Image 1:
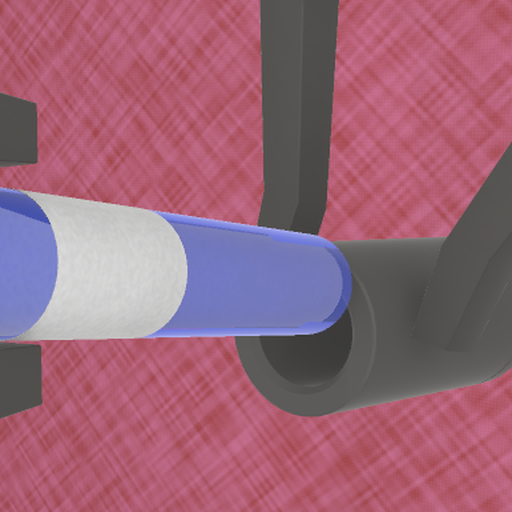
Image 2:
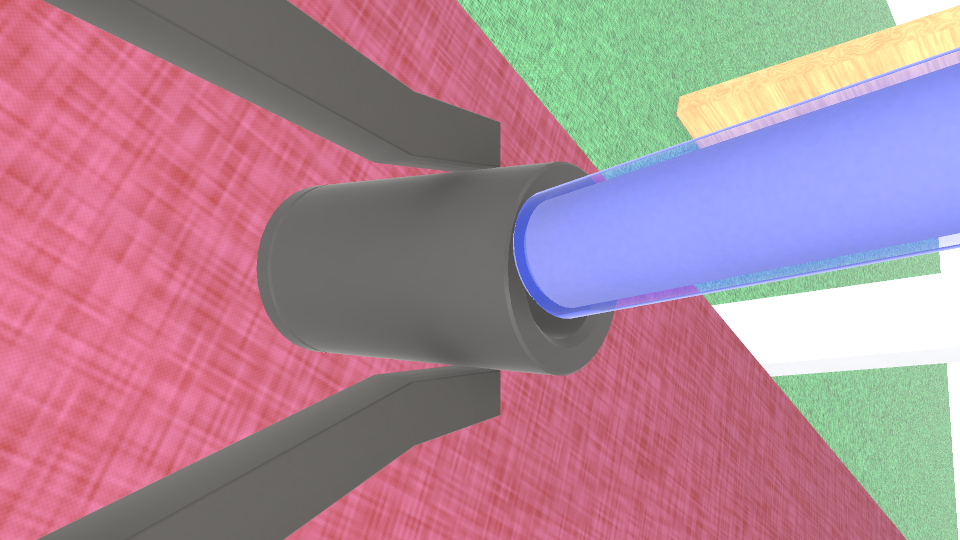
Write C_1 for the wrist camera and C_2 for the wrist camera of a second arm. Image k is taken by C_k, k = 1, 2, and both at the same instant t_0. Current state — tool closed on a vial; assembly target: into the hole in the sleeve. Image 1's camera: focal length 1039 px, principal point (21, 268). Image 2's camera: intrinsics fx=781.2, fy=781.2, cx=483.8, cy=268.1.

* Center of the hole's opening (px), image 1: (298, 329)
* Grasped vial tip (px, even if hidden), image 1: (306, 284)
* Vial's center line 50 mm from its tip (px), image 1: (138, 273)
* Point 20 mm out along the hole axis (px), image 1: (219, 339)
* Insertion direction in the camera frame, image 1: [0.79, -0.04, 0.61]
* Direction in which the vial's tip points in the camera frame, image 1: [0.64, 0.04, 0.76]
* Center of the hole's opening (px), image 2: (569, 268)
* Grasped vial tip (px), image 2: (554, 255)
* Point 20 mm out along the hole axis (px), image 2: (706, 268)
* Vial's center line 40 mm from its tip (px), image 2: (876, 171)
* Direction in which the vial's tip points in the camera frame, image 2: [-0.68, 0.18, 0.71]
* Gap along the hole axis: 3.2 mm
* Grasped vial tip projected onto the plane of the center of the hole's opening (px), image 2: (533, 255)
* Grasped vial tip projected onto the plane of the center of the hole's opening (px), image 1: (317, 283)
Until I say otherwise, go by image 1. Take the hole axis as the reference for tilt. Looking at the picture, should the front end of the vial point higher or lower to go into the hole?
higher
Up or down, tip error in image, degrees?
Down 3°
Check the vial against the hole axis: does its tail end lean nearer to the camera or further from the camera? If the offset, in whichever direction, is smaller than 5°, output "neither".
Nearer
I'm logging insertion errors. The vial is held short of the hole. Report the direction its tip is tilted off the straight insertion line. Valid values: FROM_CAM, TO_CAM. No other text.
FROM_CAM
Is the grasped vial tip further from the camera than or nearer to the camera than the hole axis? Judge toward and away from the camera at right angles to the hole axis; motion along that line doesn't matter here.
Nearer
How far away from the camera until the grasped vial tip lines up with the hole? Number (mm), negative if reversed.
5.0
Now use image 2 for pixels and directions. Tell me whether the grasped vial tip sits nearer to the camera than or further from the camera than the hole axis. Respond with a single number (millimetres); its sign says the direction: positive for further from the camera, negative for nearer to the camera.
-8.9
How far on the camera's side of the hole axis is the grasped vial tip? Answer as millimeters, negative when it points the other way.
8.9
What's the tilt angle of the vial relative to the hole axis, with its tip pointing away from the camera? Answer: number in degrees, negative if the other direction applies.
8
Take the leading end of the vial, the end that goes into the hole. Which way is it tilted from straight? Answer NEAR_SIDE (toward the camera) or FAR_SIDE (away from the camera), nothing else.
FAR_SIDE
